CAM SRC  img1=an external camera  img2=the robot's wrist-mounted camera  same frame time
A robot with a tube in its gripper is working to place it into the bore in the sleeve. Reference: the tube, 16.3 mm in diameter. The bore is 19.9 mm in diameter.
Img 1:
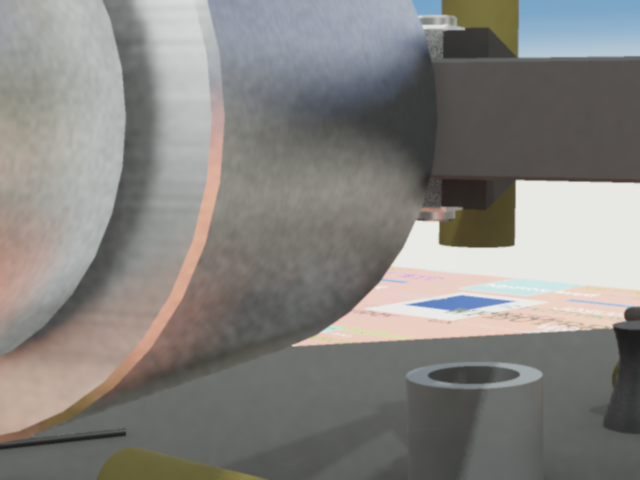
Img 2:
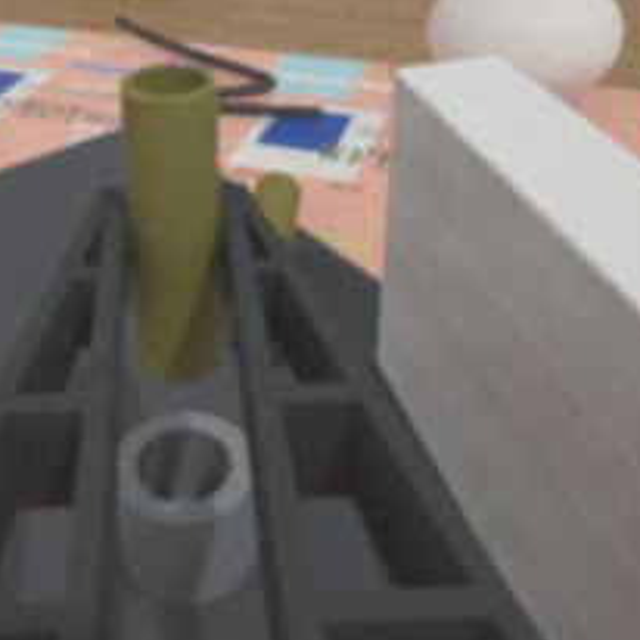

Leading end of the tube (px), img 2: (179, 354)
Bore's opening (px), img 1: (473, 374)
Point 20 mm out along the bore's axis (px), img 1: (471, 282)
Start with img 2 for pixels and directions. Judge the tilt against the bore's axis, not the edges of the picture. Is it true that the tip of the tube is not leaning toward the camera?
No
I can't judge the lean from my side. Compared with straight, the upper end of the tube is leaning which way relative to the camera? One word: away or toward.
away
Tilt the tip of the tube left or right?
Right
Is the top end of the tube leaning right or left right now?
Right
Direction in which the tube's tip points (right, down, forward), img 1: [0.00, 1.00, 0.09]
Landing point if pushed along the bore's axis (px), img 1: (479, 373)
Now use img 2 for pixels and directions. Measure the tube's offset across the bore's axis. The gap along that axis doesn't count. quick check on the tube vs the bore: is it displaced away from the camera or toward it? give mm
away from the camera, 1 mm
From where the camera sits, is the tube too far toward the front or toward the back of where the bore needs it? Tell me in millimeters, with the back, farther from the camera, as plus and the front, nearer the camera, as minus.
+1 mm
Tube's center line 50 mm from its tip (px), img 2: (170, 119)
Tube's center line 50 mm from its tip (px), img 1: (480, 8)
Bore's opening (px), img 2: (183, 464)
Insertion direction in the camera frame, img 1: [0.03, 0.99, 0.10]
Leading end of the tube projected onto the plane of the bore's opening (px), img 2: (187, 458)
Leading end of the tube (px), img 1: (476, 244)
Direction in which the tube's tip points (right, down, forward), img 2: [0.04, 0.89, 0.45]
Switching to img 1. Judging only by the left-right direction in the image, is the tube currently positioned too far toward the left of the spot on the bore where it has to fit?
No
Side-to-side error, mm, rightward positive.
1 mm
